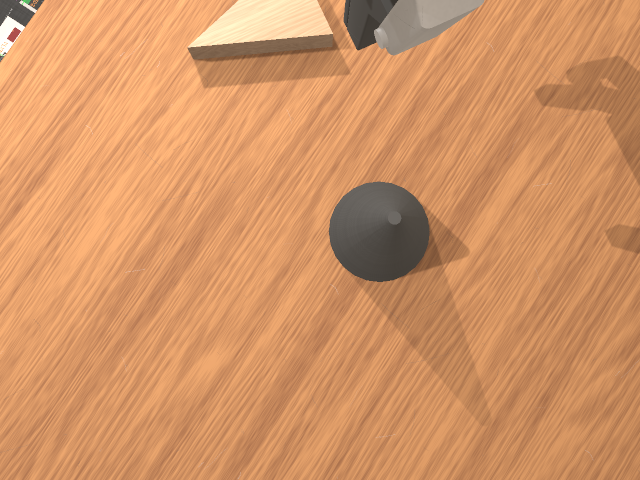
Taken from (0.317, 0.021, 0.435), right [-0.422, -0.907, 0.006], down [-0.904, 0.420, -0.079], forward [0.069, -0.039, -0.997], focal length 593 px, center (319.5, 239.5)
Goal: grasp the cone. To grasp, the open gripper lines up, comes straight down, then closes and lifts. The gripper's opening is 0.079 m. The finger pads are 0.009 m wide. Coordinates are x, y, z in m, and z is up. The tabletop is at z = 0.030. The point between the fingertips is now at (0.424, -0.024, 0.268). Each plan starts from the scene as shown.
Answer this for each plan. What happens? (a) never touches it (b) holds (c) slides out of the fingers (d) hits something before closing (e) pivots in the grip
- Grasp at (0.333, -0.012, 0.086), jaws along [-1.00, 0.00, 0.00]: a
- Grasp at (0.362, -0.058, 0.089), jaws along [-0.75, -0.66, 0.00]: a
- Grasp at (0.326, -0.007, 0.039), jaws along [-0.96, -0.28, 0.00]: c
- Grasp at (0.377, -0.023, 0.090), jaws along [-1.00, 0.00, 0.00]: d
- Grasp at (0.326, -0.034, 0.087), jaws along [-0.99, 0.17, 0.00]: b
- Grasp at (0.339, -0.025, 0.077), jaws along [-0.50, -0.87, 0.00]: b
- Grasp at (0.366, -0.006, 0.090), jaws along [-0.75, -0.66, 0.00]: d
